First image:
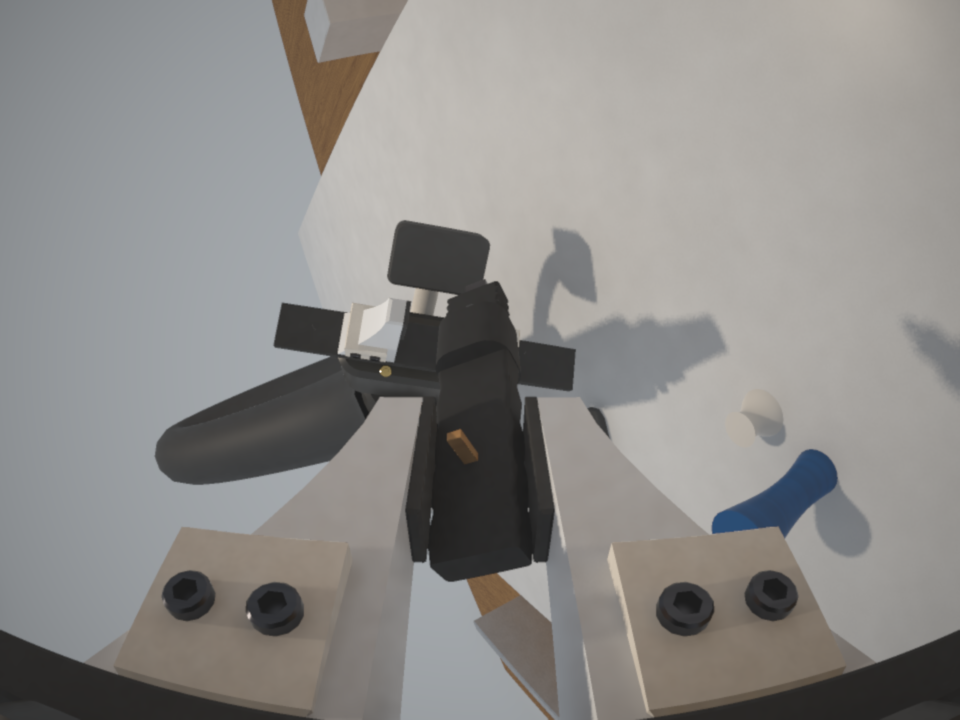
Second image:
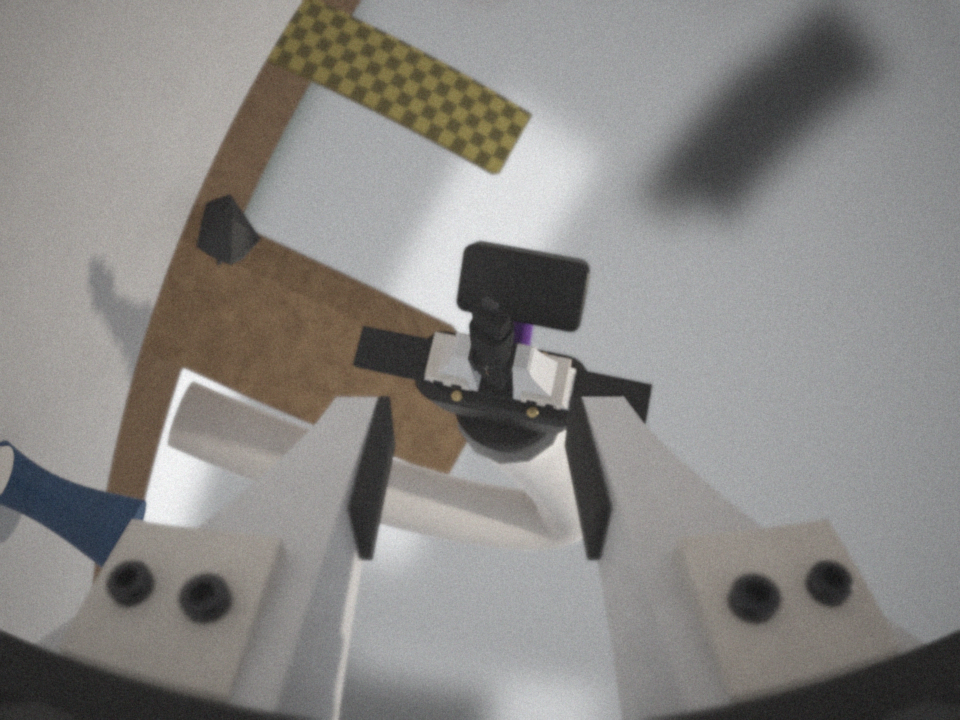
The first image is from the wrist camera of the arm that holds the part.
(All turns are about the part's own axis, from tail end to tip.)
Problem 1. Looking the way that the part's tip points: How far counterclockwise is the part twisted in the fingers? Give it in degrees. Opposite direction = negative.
24
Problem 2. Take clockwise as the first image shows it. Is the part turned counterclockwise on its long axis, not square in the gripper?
yes
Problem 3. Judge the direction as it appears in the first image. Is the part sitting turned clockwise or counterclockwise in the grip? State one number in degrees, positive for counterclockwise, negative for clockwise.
24
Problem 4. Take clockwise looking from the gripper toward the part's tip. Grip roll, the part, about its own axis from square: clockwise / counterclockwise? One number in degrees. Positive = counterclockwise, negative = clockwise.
24
